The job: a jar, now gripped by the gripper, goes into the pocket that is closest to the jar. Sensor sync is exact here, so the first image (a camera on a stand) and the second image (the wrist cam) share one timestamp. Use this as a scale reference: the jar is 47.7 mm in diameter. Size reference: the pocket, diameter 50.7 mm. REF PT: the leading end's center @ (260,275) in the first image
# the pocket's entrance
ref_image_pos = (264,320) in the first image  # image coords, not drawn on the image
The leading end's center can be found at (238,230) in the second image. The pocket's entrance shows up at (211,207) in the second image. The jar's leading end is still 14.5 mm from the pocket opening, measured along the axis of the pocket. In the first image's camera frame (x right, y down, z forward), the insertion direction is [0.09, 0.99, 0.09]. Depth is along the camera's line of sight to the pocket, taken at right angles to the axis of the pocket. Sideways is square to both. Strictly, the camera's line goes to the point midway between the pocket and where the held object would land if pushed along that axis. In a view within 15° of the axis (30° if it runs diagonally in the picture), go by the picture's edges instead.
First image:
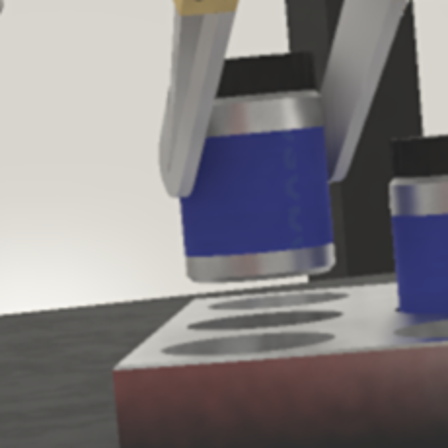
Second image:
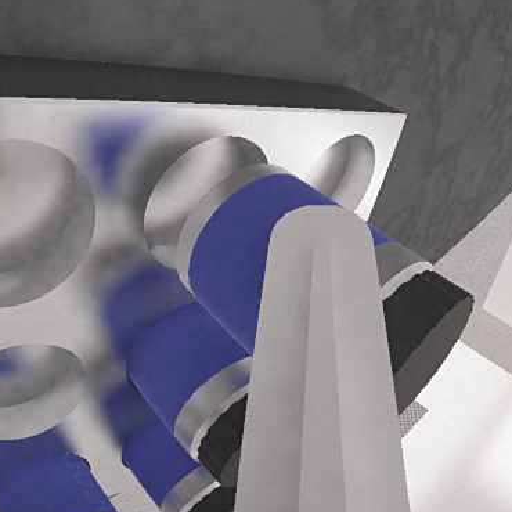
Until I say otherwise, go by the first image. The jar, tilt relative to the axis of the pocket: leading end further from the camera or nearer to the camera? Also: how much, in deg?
0°
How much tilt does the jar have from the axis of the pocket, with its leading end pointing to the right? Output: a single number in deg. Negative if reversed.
0
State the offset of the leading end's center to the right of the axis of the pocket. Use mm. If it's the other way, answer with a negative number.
0
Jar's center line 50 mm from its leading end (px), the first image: (247,119)
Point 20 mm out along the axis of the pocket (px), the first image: (259,258)
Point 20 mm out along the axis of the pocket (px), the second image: (249,239)
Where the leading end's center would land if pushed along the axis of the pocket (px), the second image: (211,207)
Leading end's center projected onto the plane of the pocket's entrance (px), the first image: (264,320)
